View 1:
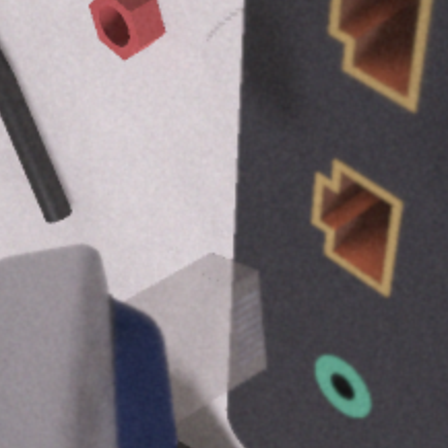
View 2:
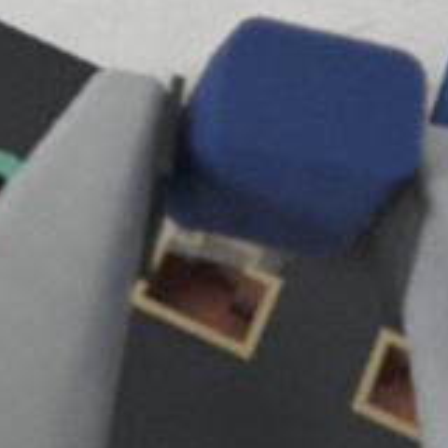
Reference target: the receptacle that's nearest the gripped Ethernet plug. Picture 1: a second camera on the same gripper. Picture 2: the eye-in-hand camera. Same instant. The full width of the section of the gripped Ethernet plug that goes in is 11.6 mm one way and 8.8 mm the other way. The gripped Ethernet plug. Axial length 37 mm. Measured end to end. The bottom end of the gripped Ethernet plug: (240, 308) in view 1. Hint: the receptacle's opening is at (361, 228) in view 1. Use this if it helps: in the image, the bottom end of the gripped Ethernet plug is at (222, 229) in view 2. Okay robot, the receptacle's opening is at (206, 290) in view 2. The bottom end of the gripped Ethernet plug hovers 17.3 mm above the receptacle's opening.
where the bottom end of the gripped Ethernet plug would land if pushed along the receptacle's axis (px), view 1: (355, 227)
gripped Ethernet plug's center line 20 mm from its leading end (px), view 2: (272, 164)
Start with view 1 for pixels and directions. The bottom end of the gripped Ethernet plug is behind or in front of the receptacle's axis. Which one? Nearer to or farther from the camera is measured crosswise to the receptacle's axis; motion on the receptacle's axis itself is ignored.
behind
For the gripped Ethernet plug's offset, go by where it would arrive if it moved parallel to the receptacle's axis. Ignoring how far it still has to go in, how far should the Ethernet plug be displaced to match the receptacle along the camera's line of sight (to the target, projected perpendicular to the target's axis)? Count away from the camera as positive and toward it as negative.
-0.8 mm
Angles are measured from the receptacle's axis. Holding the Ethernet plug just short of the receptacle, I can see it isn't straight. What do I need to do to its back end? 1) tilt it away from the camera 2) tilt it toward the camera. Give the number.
1
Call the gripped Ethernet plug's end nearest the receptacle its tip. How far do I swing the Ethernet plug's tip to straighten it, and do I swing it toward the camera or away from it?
6°, toward the camera
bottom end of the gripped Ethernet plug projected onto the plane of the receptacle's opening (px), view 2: (205, 282)
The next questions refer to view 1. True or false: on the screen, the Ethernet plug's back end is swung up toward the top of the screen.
True
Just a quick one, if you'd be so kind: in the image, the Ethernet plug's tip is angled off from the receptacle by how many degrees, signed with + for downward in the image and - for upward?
+4°
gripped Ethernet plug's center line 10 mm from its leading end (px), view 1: (170, 350)
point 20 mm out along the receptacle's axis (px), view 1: (227, 323)
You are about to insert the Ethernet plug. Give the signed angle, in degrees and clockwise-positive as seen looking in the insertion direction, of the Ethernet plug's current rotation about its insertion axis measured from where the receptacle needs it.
-16°
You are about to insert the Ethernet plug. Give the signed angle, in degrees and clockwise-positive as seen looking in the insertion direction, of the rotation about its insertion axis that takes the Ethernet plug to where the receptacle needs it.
+16°
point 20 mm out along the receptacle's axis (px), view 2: (226, 229)
